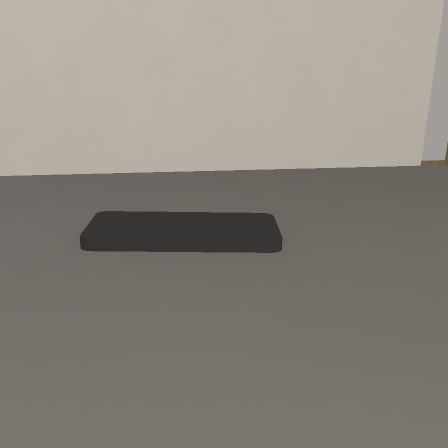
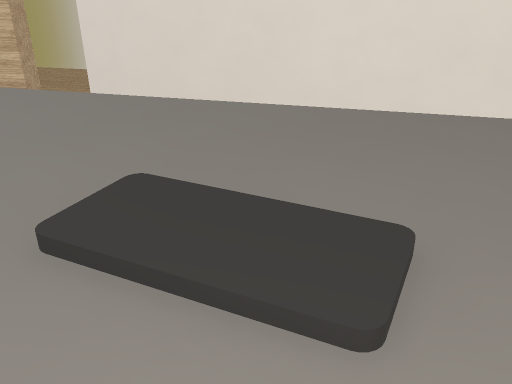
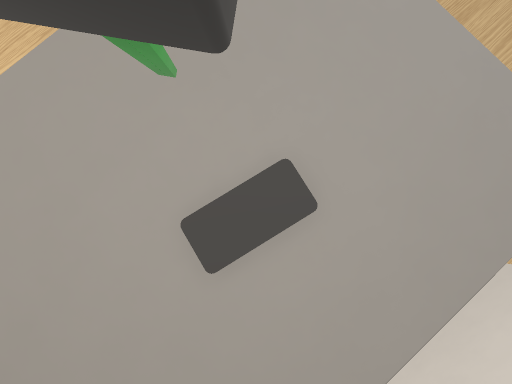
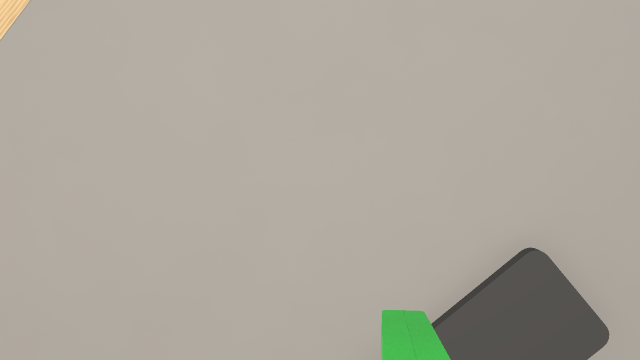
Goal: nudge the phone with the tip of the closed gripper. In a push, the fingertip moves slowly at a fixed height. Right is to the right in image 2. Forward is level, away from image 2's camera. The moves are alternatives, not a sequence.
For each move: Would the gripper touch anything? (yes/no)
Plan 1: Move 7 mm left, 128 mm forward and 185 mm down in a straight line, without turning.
yes
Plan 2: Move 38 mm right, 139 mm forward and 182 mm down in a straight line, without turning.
yes
